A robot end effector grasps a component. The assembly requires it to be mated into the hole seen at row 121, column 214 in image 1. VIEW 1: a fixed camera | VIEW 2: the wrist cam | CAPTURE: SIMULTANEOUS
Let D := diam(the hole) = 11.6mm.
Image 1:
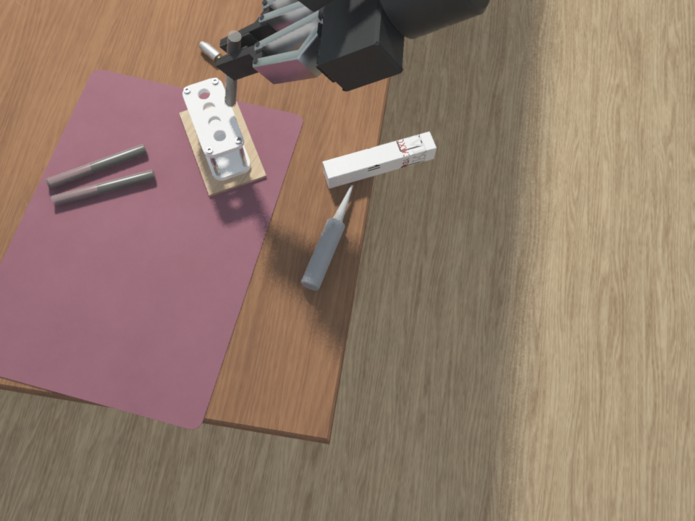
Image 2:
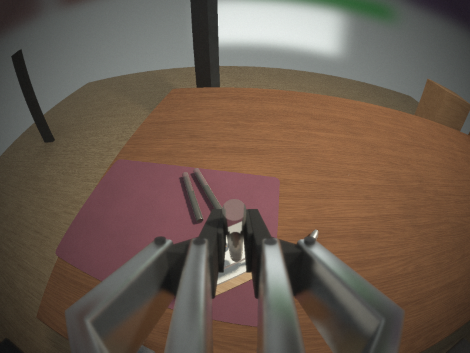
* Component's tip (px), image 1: x=230, y=103
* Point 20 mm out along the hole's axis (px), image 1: x=210, y=109
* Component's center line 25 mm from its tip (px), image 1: x=231, y=88
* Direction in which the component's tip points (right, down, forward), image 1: [-0.19, 0.32, 0.93]
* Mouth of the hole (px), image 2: x=222, y=247
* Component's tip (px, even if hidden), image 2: x=236, y=256
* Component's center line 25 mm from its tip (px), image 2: x=235, y=249
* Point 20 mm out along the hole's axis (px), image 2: x=221, y=237
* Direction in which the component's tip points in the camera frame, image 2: [0.01, 0.57, 0.82]
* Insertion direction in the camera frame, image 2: [0.00, 0.72, 0.70]
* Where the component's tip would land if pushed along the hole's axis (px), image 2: x=236, y=261
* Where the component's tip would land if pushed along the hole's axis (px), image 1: x=232, y=110

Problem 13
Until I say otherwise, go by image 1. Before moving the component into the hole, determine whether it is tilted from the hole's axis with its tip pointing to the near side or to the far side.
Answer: Far side

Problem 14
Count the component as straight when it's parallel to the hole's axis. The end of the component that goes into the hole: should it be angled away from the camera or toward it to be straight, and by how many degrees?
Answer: Toward the camera, 5°

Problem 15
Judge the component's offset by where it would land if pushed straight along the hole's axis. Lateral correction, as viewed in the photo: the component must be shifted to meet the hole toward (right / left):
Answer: Left

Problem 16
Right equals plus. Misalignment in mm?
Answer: 18.7 mm

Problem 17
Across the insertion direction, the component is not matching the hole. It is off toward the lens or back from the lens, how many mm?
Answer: Back from the lens, 6.4 mm.

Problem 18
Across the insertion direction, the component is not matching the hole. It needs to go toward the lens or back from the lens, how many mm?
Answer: Toward the lens, 6.4 mm.
